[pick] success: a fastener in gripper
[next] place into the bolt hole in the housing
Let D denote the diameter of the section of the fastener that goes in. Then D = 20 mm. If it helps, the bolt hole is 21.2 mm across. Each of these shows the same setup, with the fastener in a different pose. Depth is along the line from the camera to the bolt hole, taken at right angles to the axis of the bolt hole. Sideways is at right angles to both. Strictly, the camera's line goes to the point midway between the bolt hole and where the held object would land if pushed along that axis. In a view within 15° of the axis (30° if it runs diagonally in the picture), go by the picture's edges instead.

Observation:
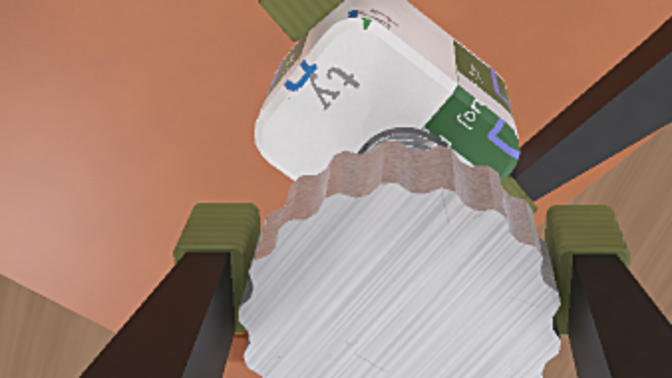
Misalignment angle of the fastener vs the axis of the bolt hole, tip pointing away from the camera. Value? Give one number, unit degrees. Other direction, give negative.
0
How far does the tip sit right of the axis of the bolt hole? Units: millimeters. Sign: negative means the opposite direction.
0.0

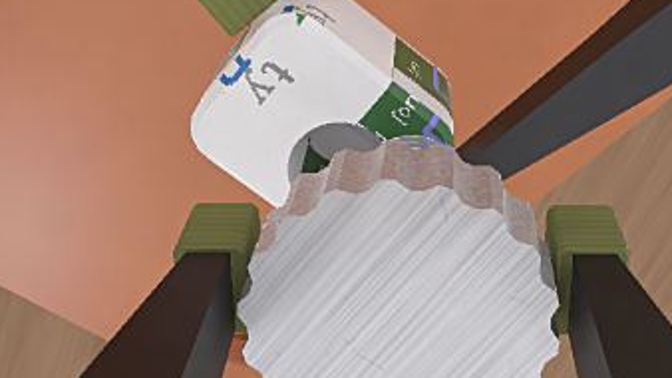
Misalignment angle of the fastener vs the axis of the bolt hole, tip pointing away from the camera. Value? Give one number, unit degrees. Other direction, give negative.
1
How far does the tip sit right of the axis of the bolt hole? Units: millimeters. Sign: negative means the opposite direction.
14.3

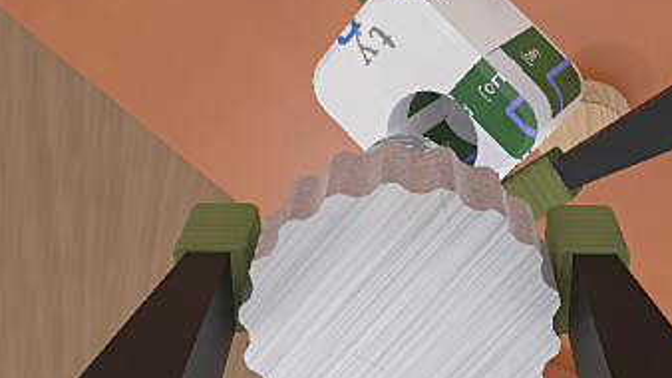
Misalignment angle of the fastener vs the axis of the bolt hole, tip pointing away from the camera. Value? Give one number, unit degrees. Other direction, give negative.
18
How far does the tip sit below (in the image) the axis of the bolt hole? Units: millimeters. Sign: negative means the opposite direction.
2.9

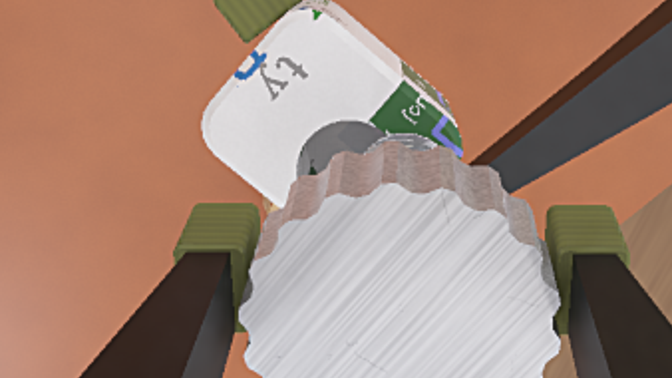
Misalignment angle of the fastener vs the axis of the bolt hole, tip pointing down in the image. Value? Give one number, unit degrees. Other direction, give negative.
-10
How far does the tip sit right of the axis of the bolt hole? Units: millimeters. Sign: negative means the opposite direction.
11.0

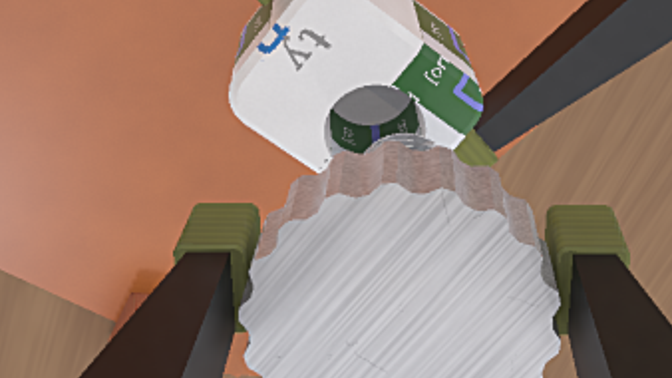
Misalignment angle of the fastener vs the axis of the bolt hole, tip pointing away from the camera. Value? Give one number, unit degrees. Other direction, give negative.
3
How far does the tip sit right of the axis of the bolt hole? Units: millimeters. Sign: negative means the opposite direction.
4.7

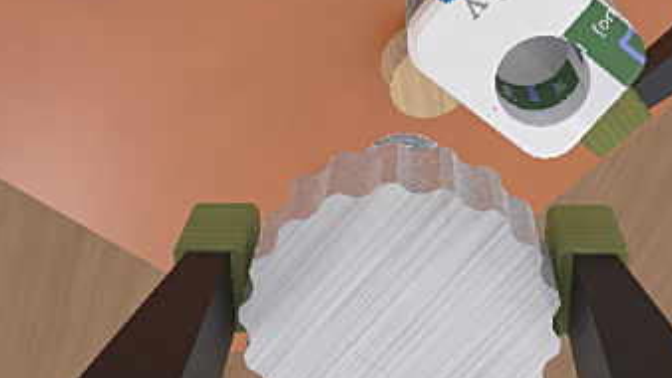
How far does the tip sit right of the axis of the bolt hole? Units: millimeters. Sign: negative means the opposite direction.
-32.2

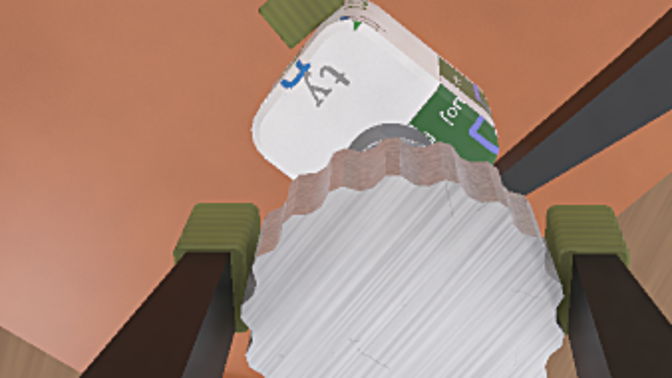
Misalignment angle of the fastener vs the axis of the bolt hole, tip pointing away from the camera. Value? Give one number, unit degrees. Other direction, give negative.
-4
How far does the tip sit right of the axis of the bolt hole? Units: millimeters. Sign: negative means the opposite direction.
1.1
